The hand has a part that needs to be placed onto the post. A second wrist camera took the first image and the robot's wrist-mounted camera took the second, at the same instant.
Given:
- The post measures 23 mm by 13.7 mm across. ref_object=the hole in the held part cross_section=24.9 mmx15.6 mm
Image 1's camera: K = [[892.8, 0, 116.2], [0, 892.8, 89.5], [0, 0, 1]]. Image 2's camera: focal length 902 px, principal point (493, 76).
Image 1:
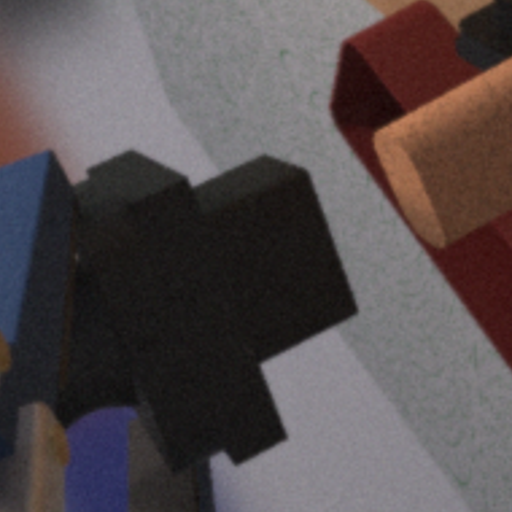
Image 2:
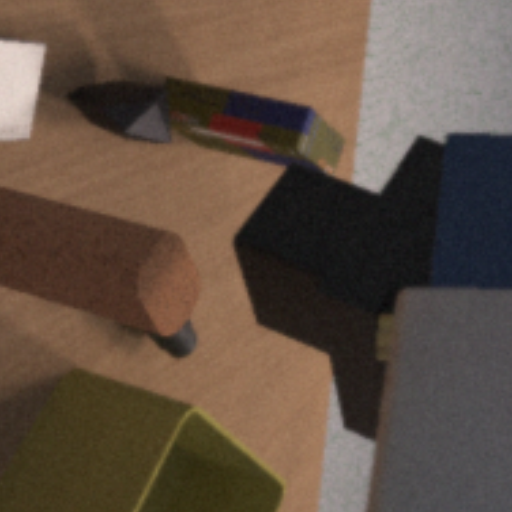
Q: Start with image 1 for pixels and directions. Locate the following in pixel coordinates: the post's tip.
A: (408, 189)
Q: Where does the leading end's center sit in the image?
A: (310, 230)
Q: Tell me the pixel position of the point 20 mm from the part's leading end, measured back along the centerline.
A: (216, 275)
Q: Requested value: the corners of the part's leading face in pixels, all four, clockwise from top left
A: (262, 152), (308, 167), (361, 316), (311, 284)
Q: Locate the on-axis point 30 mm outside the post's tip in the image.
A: (261, 272)
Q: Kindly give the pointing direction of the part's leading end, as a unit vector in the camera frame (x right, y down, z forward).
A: [0.90, -0.39, 0.20]
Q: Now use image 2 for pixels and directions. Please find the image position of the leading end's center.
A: (274, 244)
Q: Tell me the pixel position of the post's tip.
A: (170, 285)
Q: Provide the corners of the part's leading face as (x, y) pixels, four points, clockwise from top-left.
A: (292, 158), (311, 248), (256, 326), (229, 239)
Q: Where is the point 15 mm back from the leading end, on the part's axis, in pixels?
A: (343, 271)
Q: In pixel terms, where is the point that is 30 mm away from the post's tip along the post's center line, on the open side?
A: (312, 325)
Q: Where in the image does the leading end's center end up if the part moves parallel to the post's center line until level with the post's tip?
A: (201, 225)
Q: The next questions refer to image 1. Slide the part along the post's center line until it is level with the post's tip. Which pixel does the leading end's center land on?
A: (382, 190)
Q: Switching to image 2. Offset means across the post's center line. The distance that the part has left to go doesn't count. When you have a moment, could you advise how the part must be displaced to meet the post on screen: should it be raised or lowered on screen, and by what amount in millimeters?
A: Lowered, 12 mm
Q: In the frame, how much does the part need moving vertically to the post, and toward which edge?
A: 12 mm, toward the bottom edge
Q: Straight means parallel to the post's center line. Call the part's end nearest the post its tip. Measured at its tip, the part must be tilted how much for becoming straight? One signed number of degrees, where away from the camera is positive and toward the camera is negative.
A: +2°
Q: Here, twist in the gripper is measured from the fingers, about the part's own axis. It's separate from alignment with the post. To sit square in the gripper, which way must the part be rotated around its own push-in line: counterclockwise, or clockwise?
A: It must be rotated clockwise, by 16 degrees.
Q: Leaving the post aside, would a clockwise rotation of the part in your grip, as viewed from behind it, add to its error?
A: No
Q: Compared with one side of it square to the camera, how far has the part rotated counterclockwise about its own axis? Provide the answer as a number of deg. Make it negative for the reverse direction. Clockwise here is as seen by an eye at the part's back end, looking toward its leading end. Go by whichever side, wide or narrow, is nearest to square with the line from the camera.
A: -28
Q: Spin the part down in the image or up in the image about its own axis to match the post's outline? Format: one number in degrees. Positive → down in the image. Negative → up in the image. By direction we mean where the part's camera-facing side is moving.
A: 0
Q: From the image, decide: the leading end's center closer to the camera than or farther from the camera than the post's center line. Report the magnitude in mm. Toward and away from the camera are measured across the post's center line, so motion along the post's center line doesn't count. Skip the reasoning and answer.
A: 3 mm farther
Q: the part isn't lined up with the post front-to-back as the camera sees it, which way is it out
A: back, away from the camera
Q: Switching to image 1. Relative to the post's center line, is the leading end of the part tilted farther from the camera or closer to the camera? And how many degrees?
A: 6 deg farther
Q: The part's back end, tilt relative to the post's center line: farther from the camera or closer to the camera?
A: Closer
